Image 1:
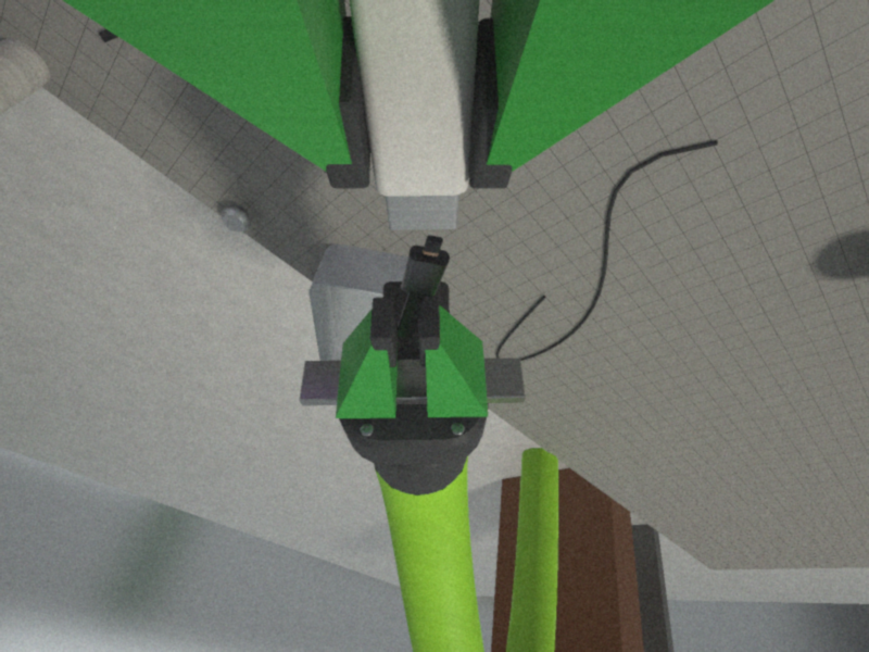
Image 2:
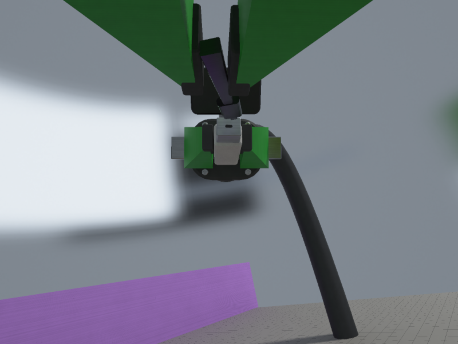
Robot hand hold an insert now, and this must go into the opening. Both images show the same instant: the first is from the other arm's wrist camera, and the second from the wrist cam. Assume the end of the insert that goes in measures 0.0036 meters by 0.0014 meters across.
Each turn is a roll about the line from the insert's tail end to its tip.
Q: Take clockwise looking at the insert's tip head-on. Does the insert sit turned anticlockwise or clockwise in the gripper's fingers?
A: Clockwise

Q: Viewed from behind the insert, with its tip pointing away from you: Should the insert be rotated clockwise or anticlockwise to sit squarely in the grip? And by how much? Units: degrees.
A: Clockwise, 8 degrees

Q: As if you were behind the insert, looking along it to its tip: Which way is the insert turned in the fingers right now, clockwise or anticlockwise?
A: Anticlockwise

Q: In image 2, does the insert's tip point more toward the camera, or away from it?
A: Away
